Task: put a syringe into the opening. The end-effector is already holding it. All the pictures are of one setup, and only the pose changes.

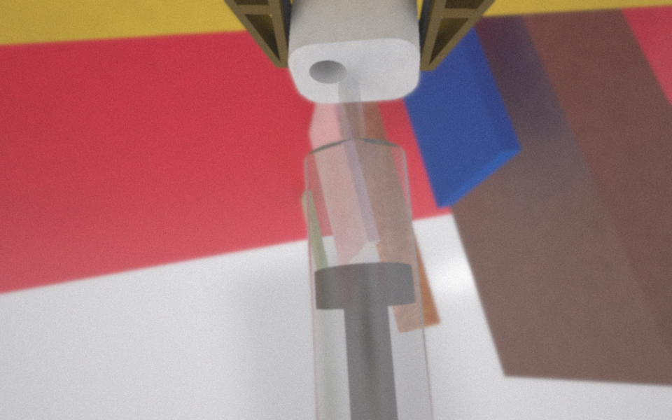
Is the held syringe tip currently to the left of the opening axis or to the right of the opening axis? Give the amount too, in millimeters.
4.0 mm right
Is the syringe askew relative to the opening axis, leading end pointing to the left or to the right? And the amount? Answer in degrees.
4° left
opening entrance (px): [328, 72]
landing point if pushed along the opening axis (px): [348, 74]
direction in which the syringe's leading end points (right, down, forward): [-0.06, -0.96, 0.27]
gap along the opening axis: 2.3 mm

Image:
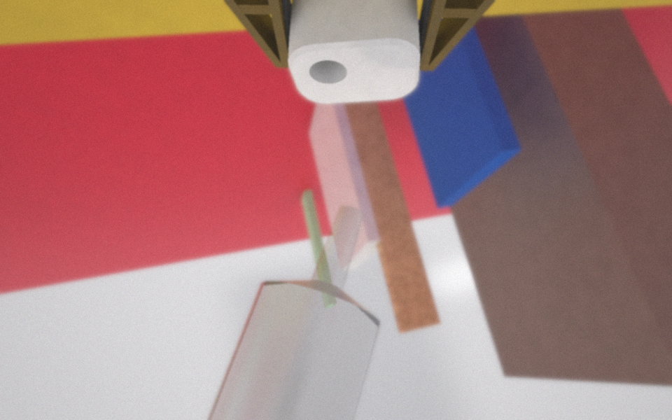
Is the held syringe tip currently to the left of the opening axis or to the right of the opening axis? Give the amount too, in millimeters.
4.5 mm right
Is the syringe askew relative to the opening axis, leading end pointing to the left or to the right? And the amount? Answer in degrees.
17° right
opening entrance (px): [328, 72]
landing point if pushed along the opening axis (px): [352, 54]
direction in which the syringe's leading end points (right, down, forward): [0.30, -0.87, 0.39]
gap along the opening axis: 30.2 mm

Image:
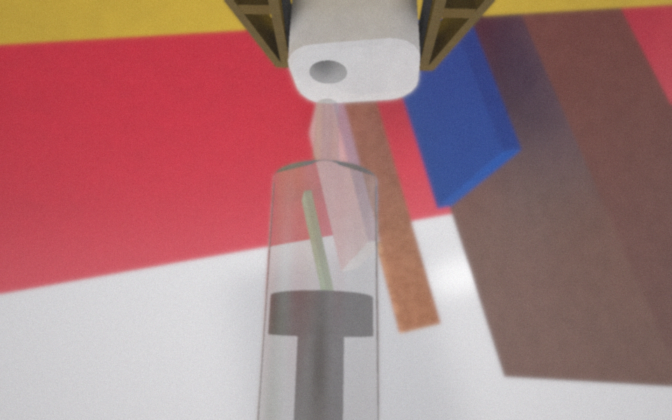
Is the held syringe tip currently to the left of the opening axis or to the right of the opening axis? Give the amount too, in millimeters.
0.0 mm
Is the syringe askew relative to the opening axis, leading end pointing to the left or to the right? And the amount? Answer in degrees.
0°
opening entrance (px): [328, 72]
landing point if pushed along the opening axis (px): [328, 72]
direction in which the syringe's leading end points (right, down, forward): [0.02, -0.95, 0.31]
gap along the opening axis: 7.1 mm

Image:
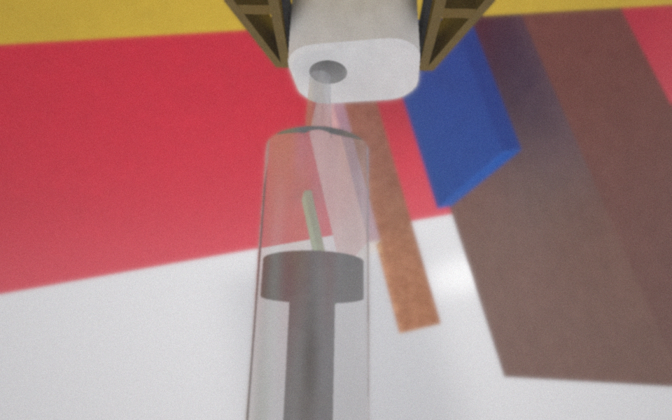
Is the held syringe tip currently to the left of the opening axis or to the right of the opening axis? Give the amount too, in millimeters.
1.6 mm left
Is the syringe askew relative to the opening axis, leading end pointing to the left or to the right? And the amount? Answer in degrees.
0°
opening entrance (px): [328, 72]
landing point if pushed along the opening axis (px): [320, 70]
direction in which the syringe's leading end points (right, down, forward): [0.02, -0.95, 0.31]
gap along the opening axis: 1.4 mm

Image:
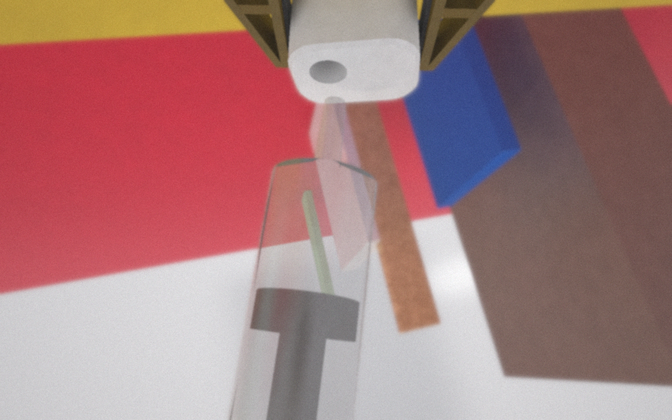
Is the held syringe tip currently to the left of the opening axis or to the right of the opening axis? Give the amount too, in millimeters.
1.5 mm right
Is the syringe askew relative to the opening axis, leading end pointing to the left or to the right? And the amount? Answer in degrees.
6° right
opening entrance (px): [328, 72]
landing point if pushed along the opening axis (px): [336, 68]
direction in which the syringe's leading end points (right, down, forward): [0.12, -0.95, 0.30]
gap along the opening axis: 7.5 mm

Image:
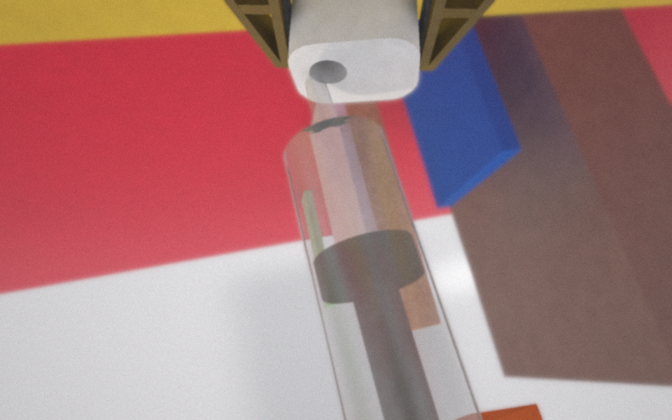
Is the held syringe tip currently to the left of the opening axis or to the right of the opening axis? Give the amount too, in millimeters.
2.6 mm left
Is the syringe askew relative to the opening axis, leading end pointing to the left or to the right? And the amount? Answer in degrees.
15° left
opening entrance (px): [328, 72]
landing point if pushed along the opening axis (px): [315, 75]
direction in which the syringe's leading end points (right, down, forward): [-0.24, -0.88, 0.40]
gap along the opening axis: 1.4 mm

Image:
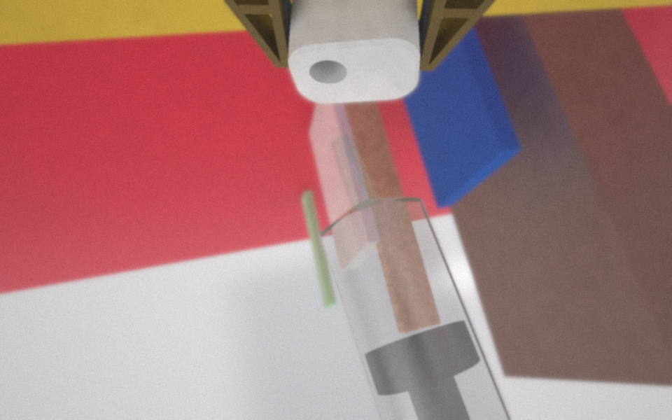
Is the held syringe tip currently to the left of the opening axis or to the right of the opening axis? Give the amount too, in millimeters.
2.8 mm right
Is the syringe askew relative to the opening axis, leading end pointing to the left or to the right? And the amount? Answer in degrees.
19° left
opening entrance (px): [328, 72]
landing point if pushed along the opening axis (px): [342, 69]
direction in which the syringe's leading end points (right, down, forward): [-0.32, -0.91, 0.27]
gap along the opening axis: 15.3 mm
